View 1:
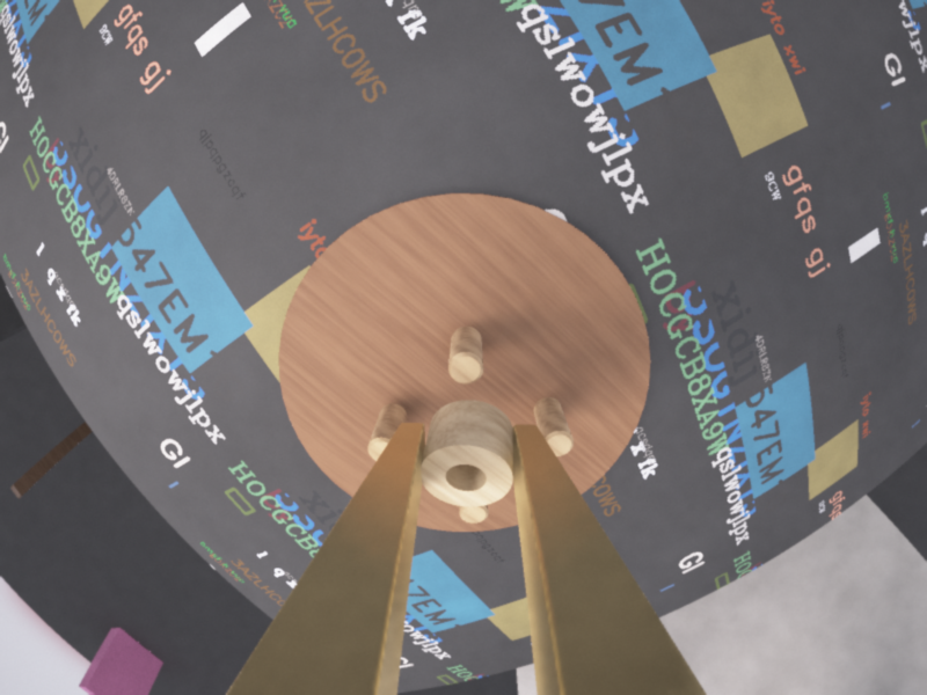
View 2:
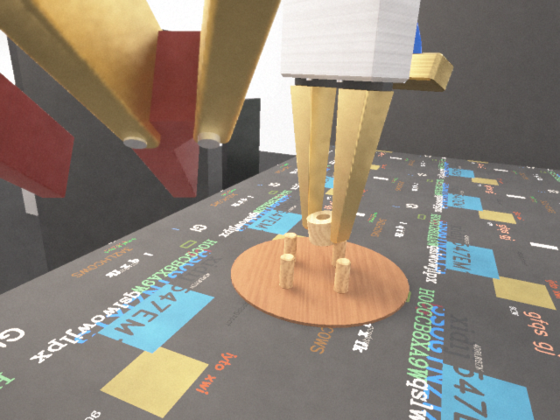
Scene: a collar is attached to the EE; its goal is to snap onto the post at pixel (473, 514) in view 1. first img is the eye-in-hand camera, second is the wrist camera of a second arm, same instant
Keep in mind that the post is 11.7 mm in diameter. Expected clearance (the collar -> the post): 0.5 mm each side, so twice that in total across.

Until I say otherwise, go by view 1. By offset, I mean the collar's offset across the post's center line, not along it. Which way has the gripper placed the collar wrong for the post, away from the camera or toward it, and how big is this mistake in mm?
Toward the camera, 43.5 mm.

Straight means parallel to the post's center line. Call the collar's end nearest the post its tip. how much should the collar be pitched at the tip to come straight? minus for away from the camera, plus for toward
-10°

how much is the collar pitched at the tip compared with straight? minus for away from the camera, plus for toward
+10°

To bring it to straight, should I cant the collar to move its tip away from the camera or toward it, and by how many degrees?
Tip away from the camera, 10°

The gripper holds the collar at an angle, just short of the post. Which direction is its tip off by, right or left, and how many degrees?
Right, 5 degrees
